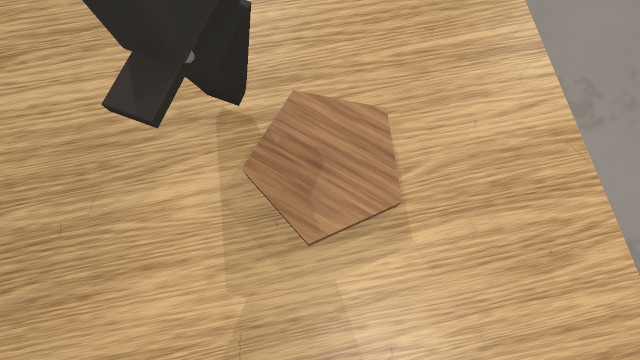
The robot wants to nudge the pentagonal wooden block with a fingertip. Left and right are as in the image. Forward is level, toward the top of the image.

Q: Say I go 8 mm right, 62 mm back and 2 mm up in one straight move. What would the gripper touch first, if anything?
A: The pentagonal wooden block
